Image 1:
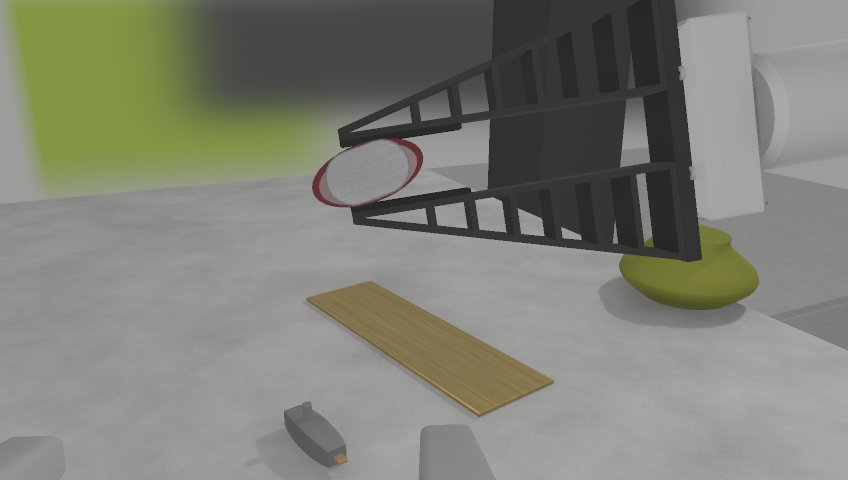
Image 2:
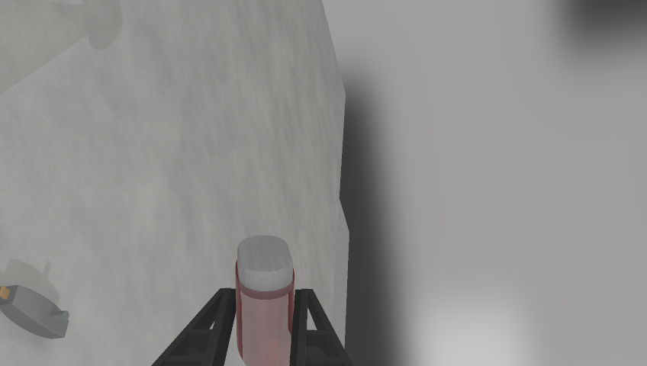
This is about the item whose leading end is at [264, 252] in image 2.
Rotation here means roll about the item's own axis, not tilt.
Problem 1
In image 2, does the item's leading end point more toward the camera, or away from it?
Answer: toward
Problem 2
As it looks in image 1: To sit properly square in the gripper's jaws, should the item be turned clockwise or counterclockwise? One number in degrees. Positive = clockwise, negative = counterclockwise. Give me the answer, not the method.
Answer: 11
